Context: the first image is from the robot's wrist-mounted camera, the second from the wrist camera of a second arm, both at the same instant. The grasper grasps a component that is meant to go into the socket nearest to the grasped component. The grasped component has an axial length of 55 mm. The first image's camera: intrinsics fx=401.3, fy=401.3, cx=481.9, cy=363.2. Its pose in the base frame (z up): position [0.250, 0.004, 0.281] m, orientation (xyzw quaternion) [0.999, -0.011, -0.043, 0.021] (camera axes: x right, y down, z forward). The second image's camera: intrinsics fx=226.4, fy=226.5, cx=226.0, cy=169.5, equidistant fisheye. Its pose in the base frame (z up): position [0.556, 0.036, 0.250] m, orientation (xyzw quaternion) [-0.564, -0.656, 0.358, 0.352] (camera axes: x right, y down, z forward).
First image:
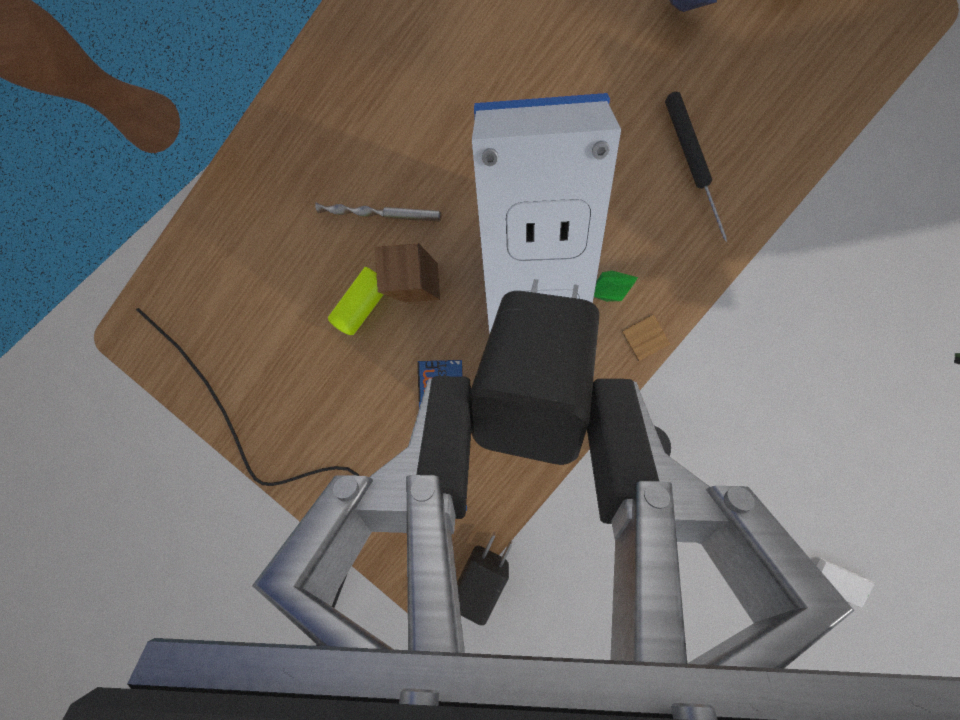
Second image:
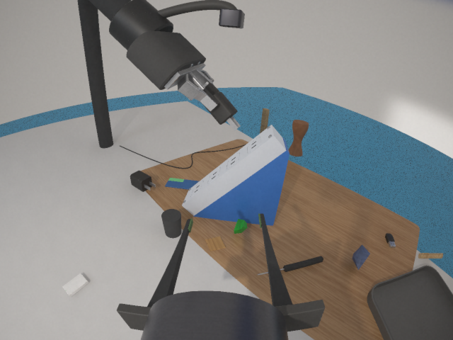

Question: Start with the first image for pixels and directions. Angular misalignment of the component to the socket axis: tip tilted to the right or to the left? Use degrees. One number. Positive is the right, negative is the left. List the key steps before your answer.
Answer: Tip at (555, 289)
50 mm back along its center line: (527, 416)
If it were straight, that would be at (571, 419)
The difference has a component of 42.3 px to the left
At about 4.15 px/mm, that's 42.3 / 4.15 = 10.2 mm
Its tail end leans asin(10.2 / 50) = 12° that way, so its tip points to the right
=> 12
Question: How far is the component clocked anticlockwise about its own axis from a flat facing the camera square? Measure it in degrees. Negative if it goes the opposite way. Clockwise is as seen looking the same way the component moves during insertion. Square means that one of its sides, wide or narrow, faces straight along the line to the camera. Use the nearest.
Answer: 4
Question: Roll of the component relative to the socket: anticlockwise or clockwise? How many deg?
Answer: 3° clockwise
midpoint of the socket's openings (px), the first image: (547, 232)
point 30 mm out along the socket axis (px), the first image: (553, 281)
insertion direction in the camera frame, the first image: [0.04, -0.75, 0.66]
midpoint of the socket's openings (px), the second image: (253, 144)
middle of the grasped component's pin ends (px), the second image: (237, 128)
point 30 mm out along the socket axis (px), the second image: (239, 129)
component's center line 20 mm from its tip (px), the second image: (228, 117)
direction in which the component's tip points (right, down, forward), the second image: [0.64, 0.76, 0.11]
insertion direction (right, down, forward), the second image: [0.68, 0.68, 0.29]
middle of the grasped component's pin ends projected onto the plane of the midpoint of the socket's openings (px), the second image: (253, 145)
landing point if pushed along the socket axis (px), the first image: (548, 234)
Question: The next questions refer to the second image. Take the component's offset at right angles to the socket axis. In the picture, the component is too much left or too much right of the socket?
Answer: Too much left
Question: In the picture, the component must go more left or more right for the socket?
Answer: More right
